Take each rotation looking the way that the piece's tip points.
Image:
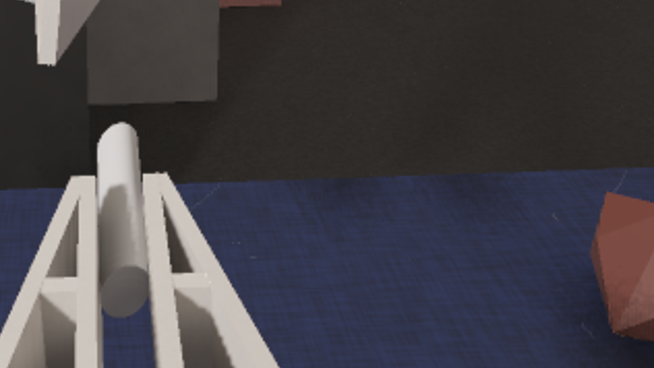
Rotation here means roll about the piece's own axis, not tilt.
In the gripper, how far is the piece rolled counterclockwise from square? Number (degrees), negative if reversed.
-23
